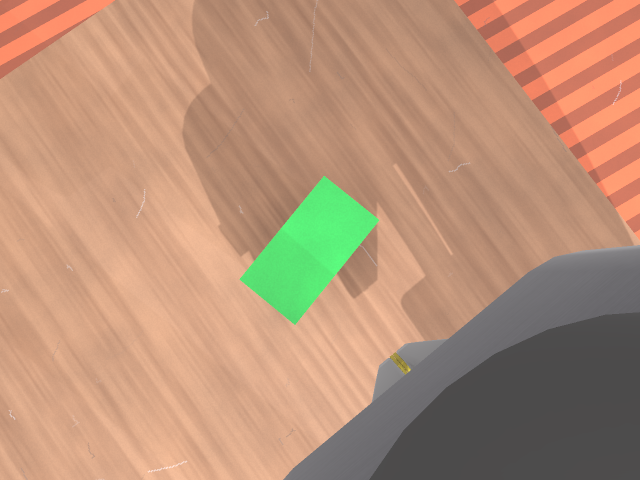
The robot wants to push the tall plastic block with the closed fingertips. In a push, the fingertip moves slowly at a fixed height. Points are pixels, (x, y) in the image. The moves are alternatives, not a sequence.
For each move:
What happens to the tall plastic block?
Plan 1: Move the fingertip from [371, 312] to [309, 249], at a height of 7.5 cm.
It starts to tip over.
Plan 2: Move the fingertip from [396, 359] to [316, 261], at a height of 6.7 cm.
It starts to tip over.
